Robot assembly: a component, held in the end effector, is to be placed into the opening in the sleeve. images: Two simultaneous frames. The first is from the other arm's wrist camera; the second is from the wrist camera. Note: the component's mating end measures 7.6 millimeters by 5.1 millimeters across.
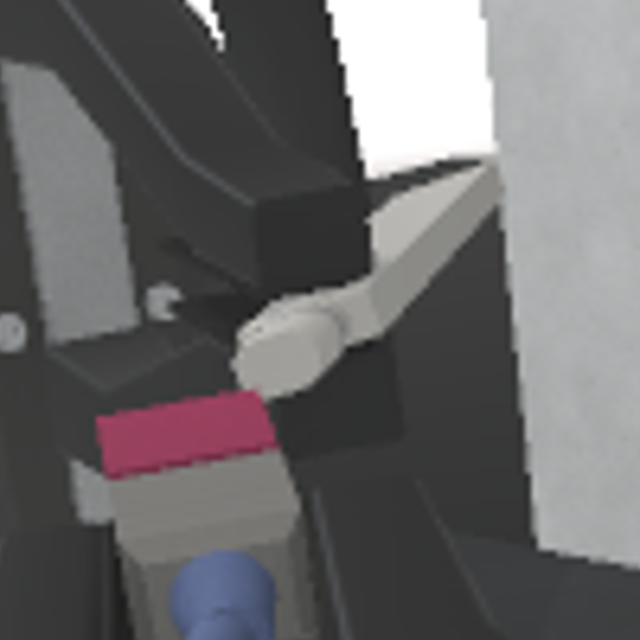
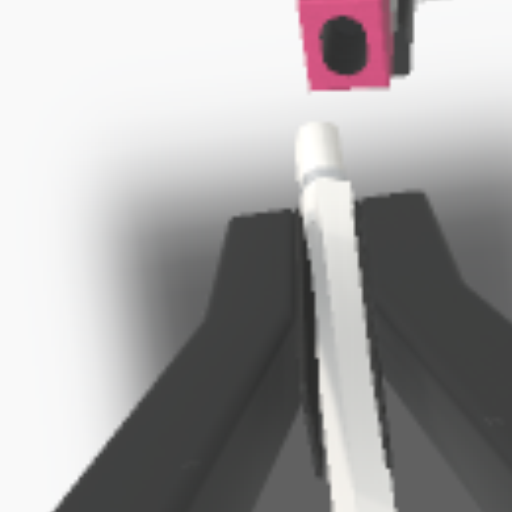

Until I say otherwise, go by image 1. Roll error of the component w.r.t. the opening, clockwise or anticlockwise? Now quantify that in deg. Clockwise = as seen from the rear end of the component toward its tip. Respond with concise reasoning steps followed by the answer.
Across its tip, its midline runs from [265, 335] to [288, 394]
Matched to the opening, that would run from [273, 333] to [281, 395]
So it's rolled about 15° clockwise
Answer: clockwise, 15°
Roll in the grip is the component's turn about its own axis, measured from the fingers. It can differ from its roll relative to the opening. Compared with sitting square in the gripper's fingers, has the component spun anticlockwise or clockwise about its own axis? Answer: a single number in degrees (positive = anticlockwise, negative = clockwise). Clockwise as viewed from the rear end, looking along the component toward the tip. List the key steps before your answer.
Across its tip, its midline runs from [265, 335] to [288, 394]
Square in the fingers, that would run from [273, 333] to [281, 395]
So it's rolled about 14° clockwise
Answer: -14
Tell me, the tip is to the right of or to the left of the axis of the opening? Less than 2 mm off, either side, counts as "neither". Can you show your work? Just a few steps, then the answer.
Tip at [277, 364], opening at [186, 460]
Gap along the axis ≈ 6.6 mm
Pushed straight in, it lands at [289, 395]
Its miss has a component of 117.5 px to the right
Scale that way ≈ 12.87 px/mm
Offset = 117.5 / 12.87 = 9.1 mm
Answer: right
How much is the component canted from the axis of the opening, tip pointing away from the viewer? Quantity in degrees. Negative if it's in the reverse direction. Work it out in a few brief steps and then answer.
Tip at [277, 364]
50 mm back along its center line: [406, 237]
If it were straight, that would be at [208, 191]
The difference has a component of 92.0 px away from the viewer
At about 9.48 px/mm, that's 92.0 / 9.48 = 9.7 mm
Its rear end leans asin(9.7 / 50) = 11° that way, so its tip points toward the viewer
Answer: -11
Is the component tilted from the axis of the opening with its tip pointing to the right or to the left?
left
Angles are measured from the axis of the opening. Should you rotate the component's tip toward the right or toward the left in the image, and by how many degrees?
Toward the right, 21°
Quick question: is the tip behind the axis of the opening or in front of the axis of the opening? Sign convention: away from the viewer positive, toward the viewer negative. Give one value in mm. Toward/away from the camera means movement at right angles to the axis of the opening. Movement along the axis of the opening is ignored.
-2.5
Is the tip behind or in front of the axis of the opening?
in front
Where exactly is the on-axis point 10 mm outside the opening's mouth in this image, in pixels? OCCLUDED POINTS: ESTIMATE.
[174, 412]
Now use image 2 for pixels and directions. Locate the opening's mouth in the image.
[344, 46]
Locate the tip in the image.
[316, 138]
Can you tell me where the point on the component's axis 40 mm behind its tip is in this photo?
[355, 449]
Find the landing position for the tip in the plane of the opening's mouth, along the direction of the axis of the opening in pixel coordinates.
[321, 109]
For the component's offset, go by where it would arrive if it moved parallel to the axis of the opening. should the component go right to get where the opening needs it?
yes
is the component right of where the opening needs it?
no
